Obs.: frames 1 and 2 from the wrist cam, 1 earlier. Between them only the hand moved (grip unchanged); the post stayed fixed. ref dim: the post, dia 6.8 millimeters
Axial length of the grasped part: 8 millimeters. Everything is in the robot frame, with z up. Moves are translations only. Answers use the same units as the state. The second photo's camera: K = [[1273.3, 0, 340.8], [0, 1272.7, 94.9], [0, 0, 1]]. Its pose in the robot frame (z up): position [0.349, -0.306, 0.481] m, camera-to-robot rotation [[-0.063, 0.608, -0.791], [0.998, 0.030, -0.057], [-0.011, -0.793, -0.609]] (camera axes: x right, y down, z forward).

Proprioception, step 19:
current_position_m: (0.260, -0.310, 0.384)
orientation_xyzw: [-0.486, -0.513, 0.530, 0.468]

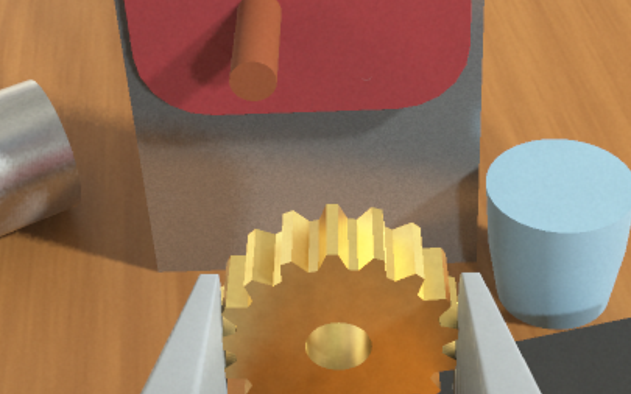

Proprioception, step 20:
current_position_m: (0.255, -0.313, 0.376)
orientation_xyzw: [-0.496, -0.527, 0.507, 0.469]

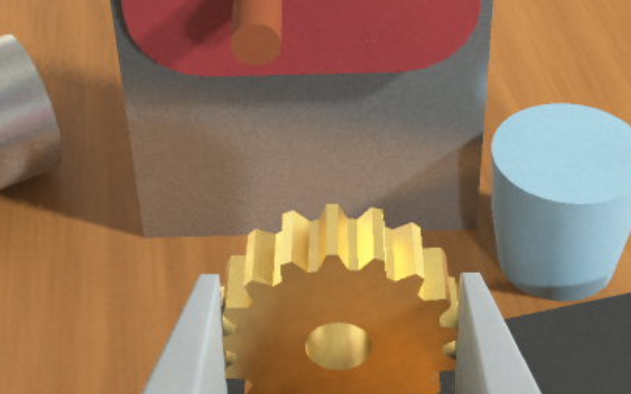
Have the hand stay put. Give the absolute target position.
(0.255, -0.313, 0.376)

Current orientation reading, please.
[-0.496, -0.527, 0.507, 0.469]

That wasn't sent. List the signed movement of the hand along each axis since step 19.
(-0.005, -0.003, -0.008)
